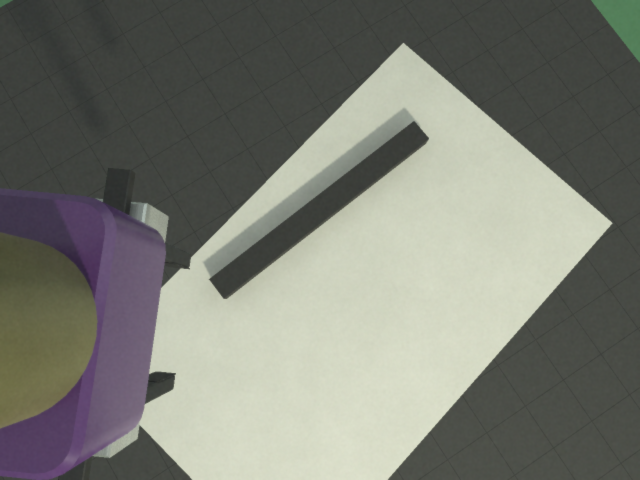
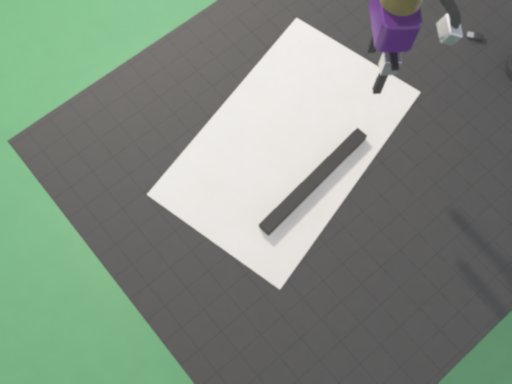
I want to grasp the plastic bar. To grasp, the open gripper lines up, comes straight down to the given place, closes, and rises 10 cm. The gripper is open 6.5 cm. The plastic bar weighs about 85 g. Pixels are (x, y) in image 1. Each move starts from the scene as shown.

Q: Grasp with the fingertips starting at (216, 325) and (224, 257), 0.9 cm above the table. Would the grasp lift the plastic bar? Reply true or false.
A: false

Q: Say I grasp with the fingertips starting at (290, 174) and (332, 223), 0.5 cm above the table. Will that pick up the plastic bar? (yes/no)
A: yes

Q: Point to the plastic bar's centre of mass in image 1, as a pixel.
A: (321, 209)

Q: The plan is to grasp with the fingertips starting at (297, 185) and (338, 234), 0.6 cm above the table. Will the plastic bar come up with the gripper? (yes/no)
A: yes

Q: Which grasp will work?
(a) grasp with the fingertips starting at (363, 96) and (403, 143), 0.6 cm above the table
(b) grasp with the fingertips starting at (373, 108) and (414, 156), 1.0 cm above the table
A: (b)

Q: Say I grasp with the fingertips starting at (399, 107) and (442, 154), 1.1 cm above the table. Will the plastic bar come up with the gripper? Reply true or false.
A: true

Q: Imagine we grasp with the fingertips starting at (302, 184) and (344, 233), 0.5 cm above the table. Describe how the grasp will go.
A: It's held firmly, and lifts cleanly.

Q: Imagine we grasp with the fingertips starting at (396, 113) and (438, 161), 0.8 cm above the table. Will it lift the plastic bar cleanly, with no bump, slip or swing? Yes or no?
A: Yes
